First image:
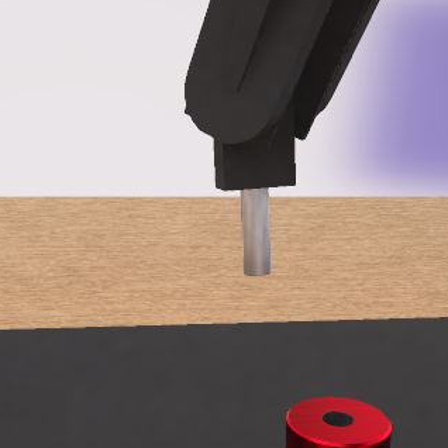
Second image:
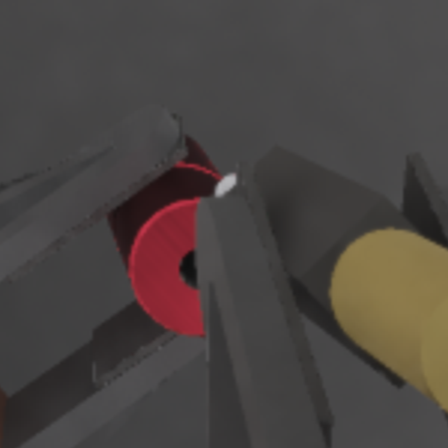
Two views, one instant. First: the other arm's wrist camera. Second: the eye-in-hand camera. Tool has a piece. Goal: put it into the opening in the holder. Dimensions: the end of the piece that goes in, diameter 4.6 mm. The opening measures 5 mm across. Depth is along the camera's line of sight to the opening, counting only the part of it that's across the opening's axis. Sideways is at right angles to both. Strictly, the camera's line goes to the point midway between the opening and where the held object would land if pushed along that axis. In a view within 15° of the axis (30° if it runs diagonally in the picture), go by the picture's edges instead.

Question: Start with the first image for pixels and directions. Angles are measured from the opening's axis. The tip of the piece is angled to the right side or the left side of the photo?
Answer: It is angled to the right side.
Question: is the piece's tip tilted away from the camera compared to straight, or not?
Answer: no
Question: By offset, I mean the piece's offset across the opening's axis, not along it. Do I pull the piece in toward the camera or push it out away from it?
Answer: Pull it in toward the camera, 6.8 mm.
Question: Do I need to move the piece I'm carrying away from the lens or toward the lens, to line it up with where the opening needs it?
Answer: I need to move it toward the lens.
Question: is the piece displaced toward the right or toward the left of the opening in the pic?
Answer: toward the left
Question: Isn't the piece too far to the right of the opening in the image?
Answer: No
